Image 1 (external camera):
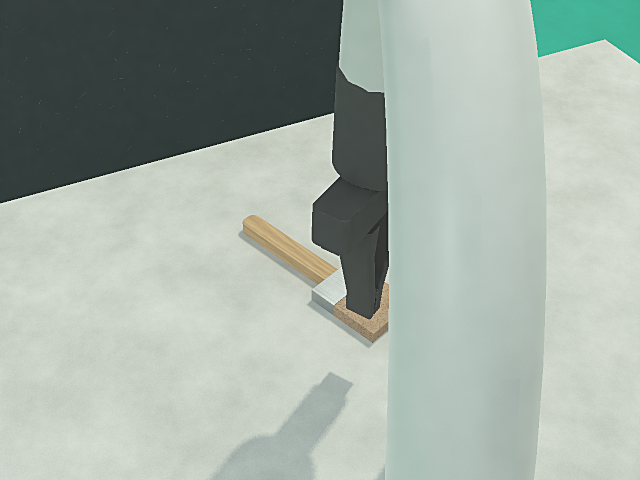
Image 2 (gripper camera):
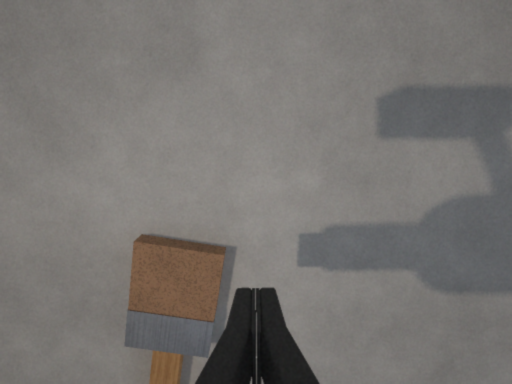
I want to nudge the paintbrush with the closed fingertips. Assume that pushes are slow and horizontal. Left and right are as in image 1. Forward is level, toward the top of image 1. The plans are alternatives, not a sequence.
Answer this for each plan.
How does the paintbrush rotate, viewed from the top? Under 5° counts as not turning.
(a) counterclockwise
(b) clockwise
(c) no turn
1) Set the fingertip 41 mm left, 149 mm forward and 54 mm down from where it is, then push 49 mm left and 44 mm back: a
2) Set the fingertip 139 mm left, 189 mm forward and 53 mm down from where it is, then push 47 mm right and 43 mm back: c
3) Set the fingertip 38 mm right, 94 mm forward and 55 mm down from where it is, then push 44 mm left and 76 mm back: b
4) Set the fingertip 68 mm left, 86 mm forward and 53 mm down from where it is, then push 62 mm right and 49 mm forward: b
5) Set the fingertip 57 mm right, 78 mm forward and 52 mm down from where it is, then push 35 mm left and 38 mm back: b
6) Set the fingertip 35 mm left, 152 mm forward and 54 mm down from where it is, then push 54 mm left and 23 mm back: a
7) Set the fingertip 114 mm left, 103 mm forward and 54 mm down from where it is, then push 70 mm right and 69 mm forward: b
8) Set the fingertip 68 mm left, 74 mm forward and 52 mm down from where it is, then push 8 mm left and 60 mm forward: b
